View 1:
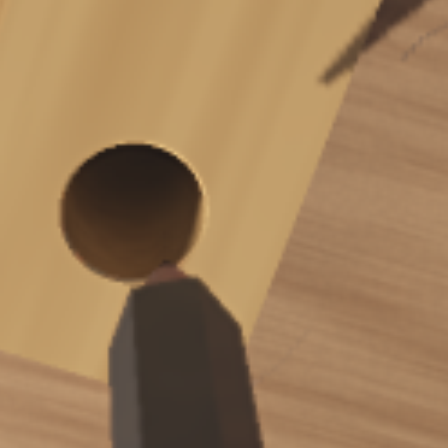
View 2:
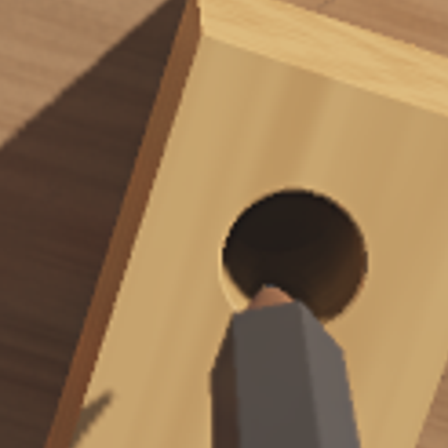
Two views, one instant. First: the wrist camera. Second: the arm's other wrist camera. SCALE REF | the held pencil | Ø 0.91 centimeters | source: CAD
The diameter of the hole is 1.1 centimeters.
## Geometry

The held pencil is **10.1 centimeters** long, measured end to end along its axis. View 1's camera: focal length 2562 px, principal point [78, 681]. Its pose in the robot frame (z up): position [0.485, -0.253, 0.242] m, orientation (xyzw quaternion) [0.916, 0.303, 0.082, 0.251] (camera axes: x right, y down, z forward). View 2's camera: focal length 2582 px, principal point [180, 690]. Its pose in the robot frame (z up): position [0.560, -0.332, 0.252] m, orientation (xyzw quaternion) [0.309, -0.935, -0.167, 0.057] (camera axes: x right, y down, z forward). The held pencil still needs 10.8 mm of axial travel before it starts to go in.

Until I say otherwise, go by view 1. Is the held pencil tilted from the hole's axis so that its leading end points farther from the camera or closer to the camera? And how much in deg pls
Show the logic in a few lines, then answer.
If it were straight, the held pencil would be seen about 22° from end-on
It's seen about 16° from end-on
Its back end leans 22 - 16 = 6° closer to the camera, so its leading end points farther from the camera
=> 6 deg farther
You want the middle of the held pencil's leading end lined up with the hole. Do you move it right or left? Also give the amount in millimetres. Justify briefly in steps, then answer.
Leading end at [166, 266], hole at [133, 212]
Gap along the axis ≈ 10.8 mm
Pushed straight in, it lands at [162, 214]
Its miss has a component of 28.7 px right
Scale that way ≈ 12.94 px/mm
Offset = 28.7 / 12.94 = 2.2 mm
=> 2.2 mm left
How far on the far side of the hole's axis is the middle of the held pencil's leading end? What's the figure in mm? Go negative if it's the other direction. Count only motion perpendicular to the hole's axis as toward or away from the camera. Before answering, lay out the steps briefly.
Leading end at [166, 266], hole at [133, 212]
Gap along the axis ≈ 10.8 mm
Pushed straight in, it lands at [162, 214]
Its miss has a component of 3.8 px farther from the camera
Scale that way ≈ 12.32 px/mm
Offset = 3.8 / 12.32 = 0.3 mm
=> +0.3
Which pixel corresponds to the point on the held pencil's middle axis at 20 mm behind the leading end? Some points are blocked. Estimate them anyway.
[175, 351]
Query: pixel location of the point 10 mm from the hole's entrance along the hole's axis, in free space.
[136, 260]
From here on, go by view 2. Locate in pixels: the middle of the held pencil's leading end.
[268, 289]
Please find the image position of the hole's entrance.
[292, 263]
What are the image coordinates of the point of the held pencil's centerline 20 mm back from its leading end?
[277, 376]
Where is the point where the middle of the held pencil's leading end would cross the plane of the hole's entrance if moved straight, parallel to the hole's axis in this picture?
[263, 261]
